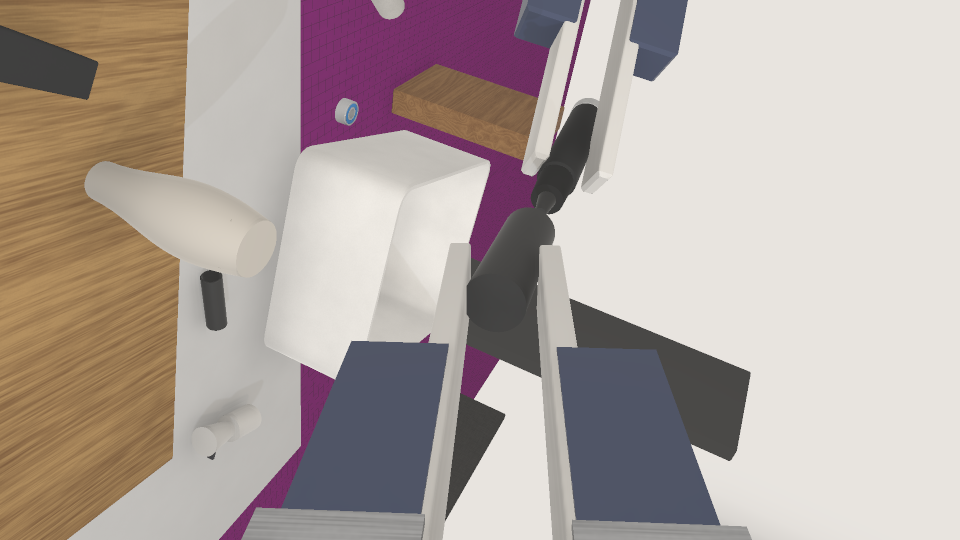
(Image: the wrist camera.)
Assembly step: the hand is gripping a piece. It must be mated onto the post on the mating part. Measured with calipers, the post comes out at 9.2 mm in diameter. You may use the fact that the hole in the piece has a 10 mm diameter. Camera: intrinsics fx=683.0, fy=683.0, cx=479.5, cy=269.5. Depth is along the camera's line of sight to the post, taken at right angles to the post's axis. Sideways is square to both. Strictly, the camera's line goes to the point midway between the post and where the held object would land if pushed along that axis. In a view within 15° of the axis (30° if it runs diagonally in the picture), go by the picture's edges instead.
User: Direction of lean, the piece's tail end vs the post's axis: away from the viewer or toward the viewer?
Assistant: toward

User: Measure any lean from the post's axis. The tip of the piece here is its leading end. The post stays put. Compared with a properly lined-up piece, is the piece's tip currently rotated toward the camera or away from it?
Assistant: The tip is rotated 10° away from the camera.
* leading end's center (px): [529, 231]
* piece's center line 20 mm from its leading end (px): [512, 266]
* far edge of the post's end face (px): [538, 217]
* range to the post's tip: 16.6 cm
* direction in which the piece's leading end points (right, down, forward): [0.24, -0.40, 0.88]
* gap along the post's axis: 10 mm
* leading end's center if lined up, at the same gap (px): [530, 232]
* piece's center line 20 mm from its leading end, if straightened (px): [505, 279]
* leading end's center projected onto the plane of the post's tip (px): [539, 211]
